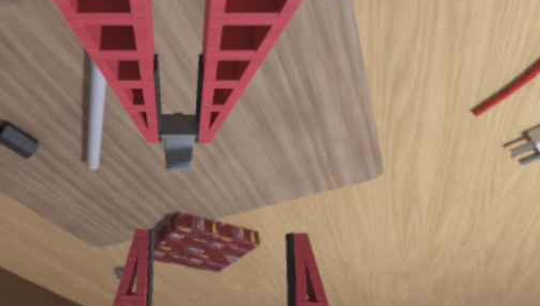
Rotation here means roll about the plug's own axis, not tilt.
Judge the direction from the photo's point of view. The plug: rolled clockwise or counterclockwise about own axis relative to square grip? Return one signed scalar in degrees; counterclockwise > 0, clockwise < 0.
-0.1
